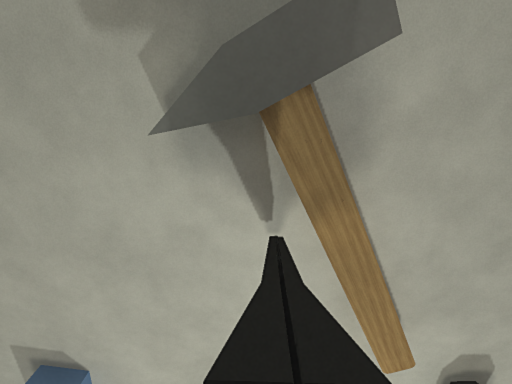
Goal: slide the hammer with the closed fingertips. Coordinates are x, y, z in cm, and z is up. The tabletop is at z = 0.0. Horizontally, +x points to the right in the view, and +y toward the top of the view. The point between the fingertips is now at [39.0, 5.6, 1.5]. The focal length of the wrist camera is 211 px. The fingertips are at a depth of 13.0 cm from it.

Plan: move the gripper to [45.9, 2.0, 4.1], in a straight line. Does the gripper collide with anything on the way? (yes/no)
no

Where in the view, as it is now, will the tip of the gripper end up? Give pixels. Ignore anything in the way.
[400, 331]

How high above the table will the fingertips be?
4.1 cm
